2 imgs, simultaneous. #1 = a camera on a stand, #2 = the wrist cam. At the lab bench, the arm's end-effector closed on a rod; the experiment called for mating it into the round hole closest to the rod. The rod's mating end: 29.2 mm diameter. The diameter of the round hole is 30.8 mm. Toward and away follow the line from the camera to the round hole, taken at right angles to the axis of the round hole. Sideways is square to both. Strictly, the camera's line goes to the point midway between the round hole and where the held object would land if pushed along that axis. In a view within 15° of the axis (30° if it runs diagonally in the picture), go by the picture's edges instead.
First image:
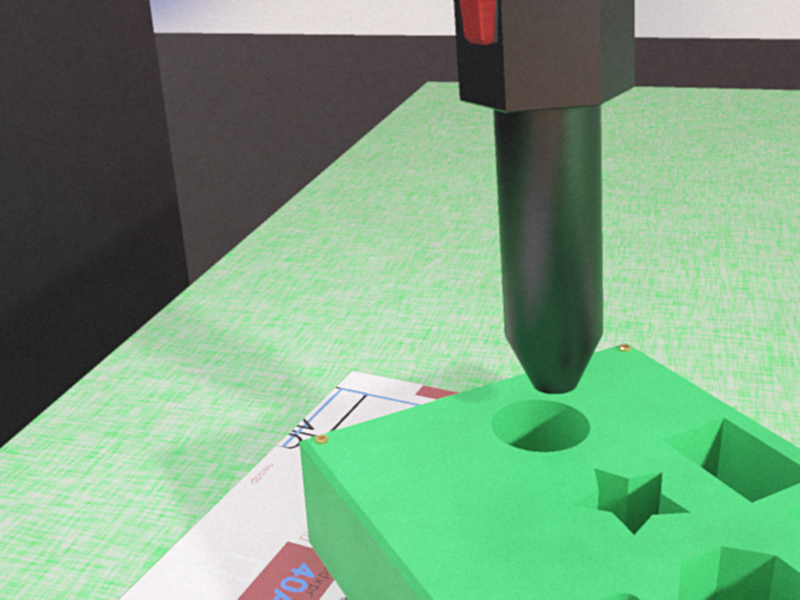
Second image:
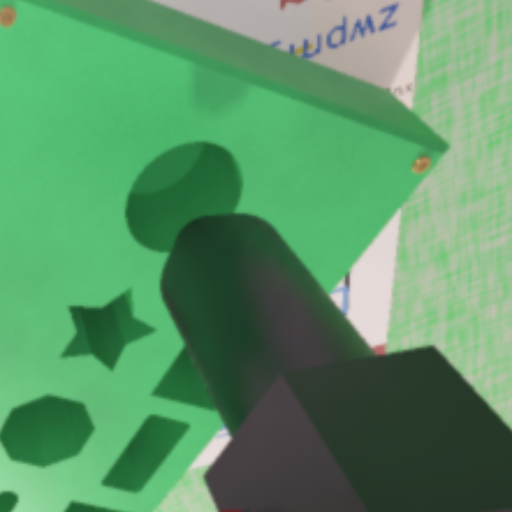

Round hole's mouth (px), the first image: (540, 424)
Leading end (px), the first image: (555, 384)
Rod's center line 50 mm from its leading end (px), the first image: (550, 228)
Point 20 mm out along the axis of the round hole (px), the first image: (541, 368)
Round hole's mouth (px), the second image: (183, 200)
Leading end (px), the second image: (200, 241)
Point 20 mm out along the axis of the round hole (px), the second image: (202, 237)
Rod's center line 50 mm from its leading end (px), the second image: (265, 342)
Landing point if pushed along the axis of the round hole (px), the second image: (186, 213)
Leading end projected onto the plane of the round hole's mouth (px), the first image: (553, 426)

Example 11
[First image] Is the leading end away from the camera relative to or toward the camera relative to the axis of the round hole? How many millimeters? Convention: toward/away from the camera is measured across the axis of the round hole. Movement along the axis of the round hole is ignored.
Toward, 1 mm

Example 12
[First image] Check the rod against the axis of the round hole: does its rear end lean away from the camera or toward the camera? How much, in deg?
Away, 2°

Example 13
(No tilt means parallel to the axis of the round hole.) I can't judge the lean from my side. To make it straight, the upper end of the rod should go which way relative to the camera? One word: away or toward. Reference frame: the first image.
toward

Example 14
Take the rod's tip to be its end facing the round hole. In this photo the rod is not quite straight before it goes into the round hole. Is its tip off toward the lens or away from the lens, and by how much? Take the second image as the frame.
Away from the lens, 3°

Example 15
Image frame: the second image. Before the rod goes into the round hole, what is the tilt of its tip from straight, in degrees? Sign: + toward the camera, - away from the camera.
-3°

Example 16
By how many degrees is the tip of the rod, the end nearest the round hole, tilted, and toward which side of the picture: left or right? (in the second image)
2° to the left
